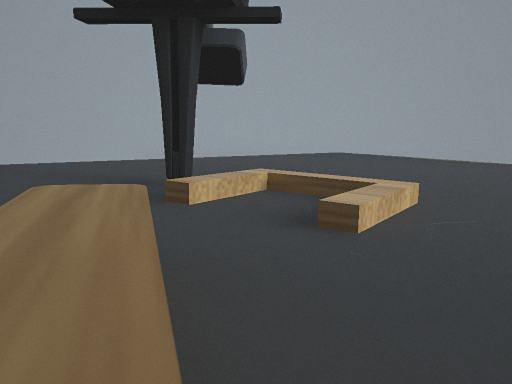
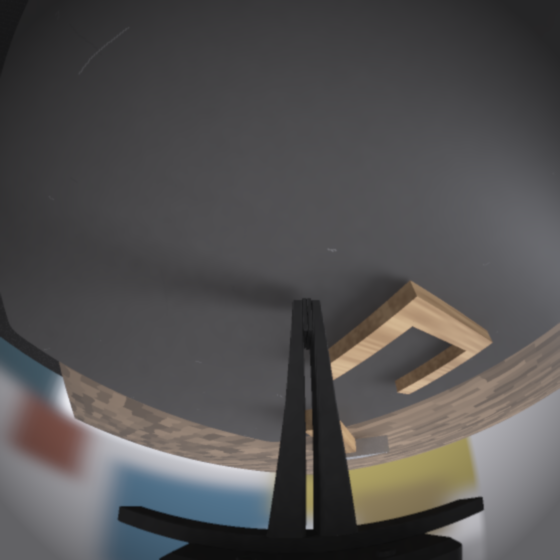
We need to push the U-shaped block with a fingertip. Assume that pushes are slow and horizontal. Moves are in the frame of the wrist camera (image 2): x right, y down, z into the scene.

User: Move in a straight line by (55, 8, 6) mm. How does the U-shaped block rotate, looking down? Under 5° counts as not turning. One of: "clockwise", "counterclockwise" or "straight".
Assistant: clockwise

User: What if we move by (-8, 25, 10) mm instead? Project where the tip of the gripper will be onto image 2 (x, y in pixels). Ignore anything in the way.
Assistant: (286, 354)

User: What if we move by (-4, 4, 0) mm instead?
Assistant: (295, 317)

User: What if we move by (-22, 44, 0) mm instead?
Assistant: (258, 397)

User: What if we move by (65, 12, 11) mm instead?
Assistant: (418, 325)
